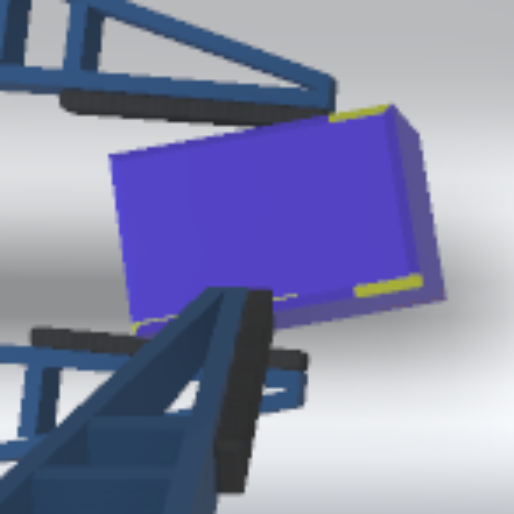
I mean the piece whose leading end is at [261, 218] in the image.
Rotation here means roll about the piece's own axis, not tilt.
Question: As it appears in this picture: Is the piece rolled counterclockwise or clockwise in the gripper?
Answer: counterclockwise
